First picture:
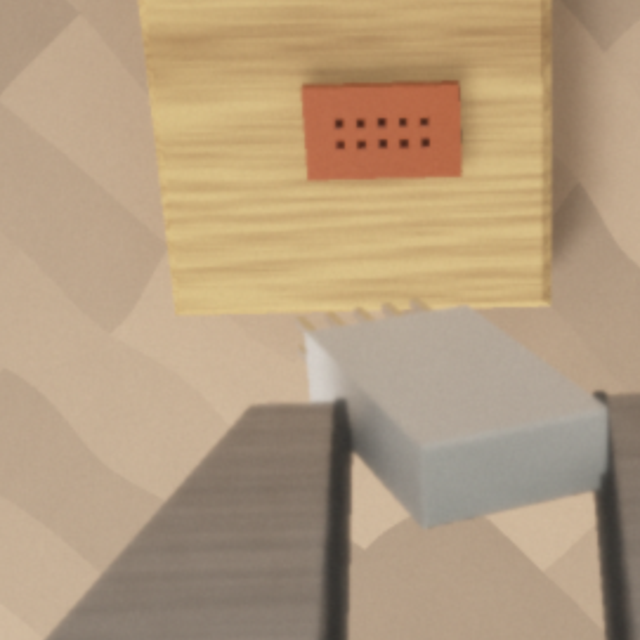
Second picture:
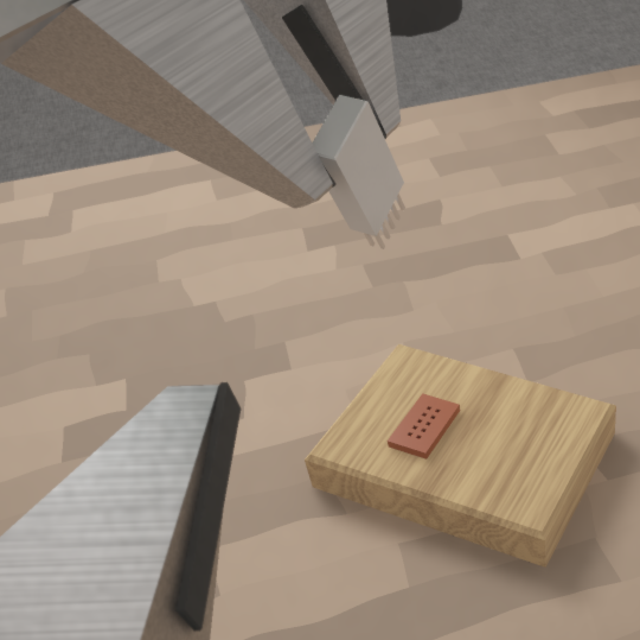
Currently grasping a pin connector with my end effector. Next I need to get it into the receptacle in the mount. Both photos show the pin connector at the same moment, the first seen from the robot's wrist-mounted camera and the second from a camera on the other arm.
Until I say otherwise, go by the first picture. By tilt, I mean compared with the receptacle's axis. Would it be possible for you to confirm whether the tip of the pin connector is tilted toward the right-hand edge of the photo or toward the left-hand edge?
It is tilted toward the left-hand edge.
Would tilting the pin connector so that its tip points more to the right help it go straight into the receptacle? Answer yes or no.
yes
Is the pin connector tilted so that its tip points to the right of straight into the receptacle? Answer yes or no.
no
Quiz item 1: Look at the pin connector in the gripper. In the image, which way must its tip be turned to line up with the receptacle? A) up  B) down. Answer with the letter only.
A
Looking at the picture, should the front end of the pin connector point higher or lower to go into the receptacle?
higher
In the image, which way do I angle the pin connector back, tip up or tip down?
Tip up
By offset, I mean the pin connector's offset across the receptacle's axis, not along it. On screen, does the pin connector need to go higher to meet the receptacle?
Yes
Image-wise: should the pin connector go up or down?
Up
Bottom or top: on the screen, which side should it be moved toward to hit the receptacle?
top
